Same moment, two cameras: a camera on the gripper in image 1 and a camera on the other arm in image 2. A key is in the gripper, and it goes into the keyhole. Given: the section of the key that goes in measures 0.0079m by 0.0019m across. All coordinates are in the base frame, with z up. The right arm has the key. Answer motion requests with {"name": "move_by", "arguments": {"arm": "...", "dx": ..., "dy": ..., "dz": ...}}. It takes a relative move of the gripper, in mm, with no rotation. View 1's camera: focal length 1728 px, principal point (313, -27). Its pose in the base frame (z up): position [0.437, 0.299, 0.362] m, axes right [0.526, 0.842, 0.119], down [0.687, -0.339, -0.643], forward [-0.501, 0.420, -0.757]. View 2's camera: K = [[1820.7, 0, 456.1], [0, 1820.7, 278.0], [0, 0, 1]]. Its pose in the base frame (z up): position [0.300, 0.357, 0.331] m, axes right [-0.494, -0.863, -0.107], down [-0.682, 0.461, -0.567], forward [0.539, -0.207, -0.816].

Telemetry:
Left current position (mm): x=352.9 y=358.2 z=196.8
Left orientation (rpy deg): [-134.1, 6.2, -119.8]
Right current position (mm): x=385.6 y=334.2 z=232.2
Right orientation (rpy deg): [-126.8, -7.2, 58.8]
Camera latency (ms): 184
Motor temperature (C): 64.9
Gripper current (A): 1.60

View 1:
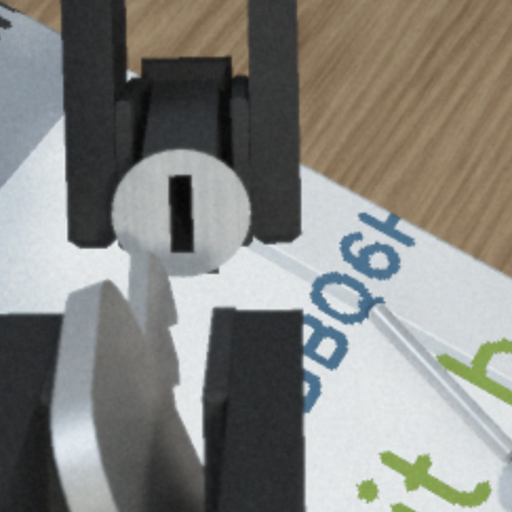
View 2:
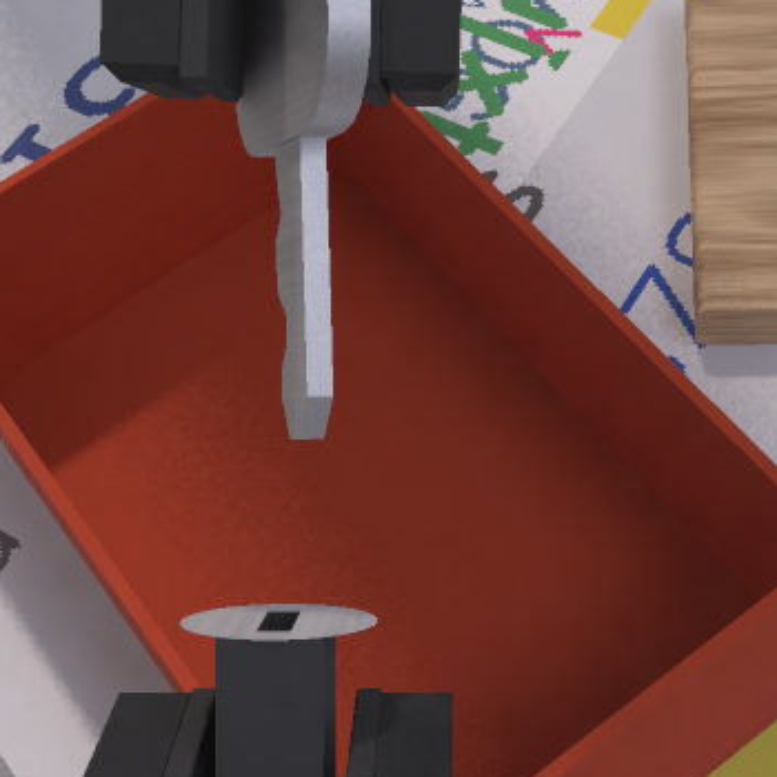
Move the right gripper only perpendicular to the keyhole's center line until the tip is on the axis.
{"name": "move_by", "arguments": {"arm": "right", "dx": 0.8, "dy": 1.7, "dz": 0.5}}

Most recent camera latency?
184 ms

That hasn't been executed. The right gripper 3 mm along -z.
{"name": "move_by", "arguments": {"arm": "right", "dx": 0.0, "dy": 0.0, "dz": -3.0}}
